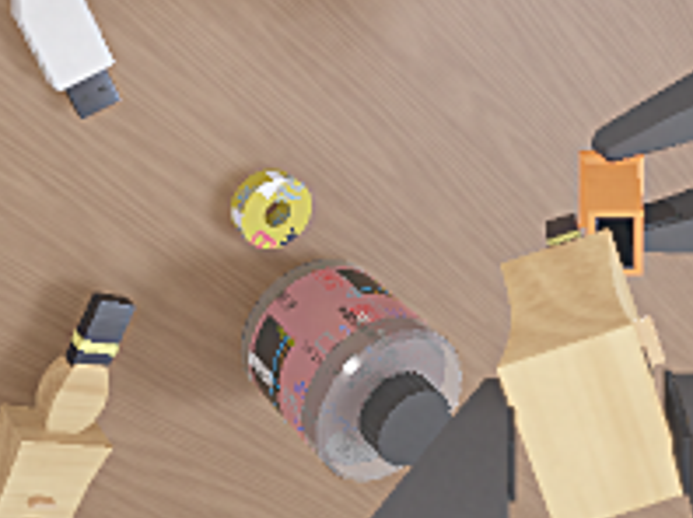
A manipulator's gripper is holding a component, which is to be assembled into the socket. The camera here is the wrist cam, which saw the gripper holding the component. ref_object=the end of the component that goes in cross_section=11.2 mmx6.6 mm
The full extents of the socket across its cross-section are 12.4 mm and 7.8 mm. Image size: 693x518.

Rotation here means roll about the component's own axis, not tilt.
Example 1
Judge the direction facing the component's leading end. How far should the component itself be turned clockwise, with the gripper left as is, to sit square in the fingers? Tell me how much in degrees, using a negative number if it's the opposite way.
-18

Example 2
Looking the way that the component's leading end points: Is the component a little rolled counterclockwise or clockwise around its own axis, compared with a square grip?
Counterclockwise

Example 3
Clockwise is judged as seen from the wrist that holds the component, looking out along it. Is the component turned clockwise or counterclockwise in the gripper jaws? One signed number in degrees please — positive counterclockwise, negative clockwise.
18
